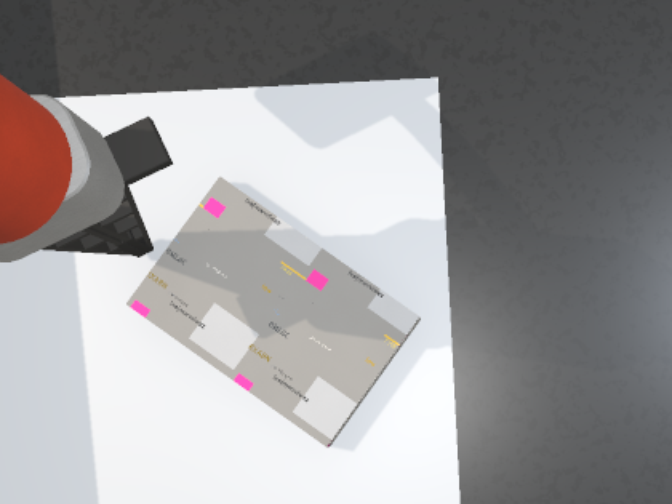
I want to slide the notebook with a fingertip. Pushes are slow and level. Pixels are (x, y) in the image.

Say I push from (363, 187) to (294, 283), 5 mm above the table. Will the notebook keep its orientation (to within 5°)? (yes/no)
yes
